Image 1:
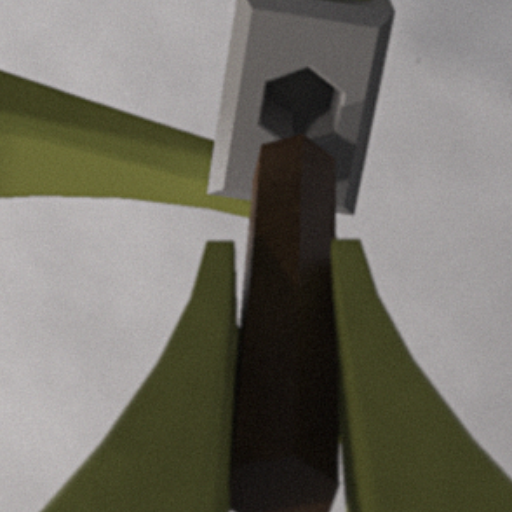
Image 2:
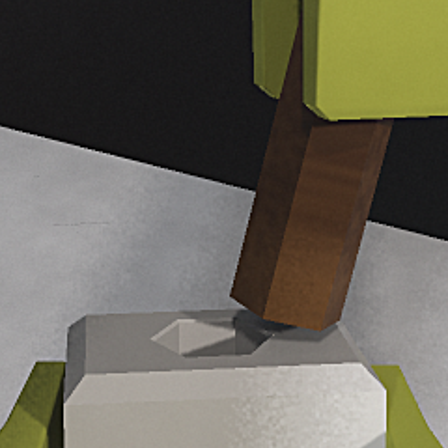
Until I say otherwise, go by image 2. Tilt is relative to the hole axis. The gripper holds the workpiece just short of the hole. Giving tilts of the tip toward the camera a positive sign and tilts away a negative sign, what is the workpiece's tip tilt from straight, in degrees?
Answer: +2°
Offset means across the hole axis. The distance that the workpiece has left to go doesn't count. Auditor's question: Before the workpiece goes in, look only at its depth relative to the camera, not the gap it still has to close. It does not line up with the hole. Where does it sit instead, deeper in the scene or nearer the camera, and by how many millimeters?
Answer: Deeper in the scene, 1.0 mm
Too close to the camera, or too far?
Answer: Too far.
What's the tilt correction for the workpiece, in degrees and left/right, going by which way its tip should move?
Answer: 14° right
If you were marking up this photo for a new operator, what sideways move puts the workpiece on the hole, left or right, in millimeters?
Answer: Left, 6.5 mm
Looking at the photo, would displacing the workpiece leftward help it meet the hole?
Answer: Yes
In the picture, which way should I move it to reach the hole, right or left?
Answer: left
